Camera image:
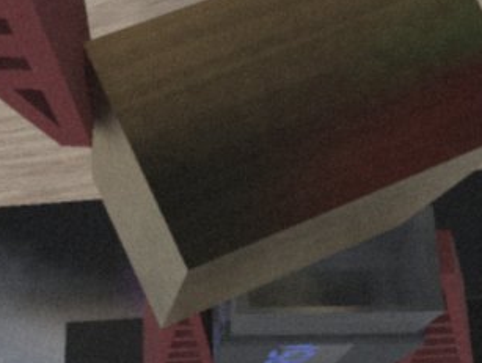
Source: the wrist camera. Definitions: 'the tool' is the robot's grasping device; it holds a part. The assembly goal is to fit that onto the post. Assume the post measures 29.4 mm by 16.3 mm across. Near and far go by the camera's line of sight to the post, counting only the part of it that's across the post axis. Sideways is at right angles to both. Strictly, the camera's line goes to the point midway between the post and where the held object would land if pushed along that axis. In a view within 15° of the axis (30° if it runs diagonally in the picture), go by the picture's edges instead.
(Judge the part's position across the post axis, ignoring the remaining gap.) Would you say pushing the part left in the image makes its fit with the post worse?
Yes
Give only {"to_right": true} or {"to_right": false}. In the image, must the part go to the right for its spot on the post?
{"to_right": true}
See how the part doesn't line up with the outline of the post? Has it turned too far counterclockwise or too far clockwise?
counterclockwise
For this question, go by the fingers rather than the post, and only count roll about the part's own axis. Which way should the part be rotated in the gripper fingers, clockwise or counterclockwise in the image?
Clockwise
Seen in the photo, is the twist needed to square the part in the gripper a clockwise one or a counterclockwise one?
It's a clockwise twist.
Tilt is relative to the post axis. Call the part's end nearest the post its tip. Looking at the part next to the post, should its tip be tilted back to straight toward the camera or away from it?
Its tip should be tilted back toward the camera.
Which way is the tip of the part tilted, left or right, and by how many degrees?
Left, 9 degrees
